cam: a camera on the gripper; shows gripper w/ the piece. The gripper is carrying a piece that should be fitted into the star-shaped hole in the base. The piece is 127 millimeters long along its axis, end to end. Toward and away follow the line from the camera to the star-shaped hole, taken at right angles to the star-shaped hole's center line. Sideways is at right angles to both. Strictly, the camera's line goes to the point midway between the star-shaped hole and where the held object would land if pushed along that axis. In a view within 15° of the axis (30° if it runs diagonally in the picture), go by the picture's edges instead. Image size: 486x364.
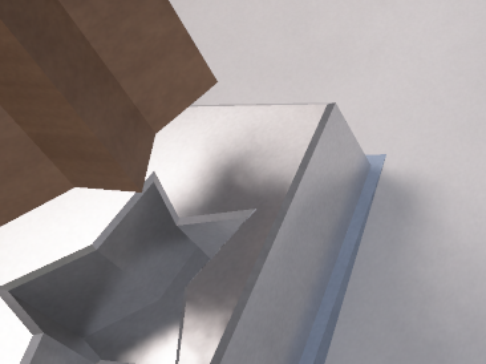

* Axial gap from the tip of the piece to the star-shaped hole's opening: 22.1 mm
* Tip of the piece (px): [101, 138]
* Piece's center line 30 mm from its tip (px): [9, 25]
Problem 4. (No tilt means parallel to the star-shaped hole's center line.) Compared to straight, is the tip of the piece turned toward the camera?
Yes
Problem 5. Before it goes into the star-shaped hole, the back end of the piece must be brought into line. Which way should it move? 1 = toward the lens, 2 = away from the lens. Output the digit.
1
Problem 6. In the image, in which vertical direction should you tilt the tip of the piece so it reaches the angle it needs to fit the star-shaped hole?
Up
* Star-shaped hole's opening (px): [119, 286]
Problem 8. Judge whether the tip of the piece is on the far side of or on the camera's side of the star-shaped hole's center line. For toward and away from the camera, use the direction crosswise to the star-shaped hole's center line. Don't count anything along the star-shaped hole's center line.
Far side
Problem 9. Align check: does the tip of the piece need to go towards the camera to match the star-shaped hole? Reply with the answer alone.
Yes
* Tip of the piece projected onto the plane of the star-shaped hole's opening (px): [159, 196]
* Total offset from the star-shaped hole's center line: 16.5 mm
